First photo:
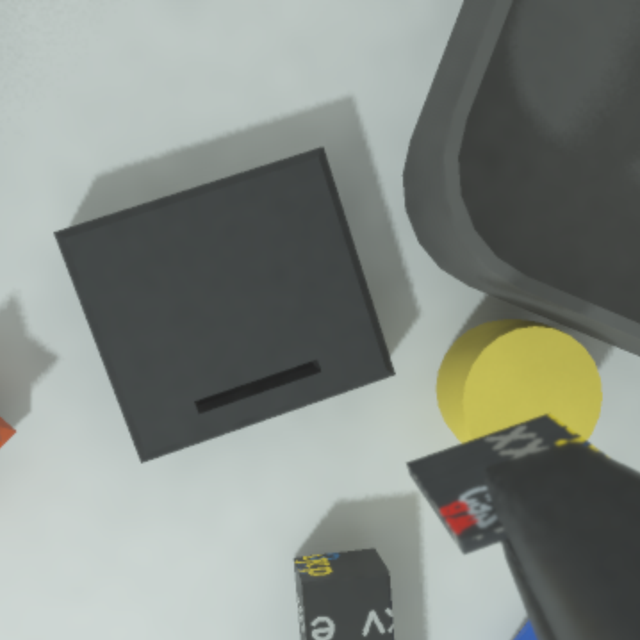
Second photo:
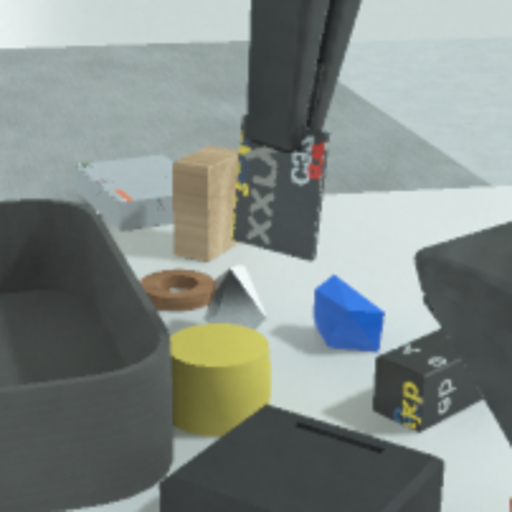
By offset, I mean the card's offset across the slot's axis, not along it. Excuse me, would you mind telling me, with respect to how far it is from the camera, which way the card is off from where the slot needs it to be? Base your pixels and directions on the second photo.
Too far from the camera
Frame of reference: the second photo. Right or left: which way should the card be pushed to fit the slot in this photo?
It should be pushed to the right.
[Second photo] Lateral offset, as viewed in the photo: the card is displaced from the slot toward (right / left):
Left
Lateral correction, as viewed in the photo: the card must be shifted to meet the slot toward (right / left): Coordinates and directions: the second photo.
Right
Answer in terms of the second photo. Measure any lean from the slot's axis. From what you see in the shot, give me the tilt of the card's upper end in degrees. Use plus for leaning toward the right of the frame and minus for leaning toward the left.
5°
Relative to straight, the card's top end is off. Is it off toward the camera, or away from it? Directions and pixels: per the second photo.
away
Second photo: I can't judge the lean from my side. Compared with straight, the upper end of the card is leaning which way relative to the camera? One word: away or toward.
away
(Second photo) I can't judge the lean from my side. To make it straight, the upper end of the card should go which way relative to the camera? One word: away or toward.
toward
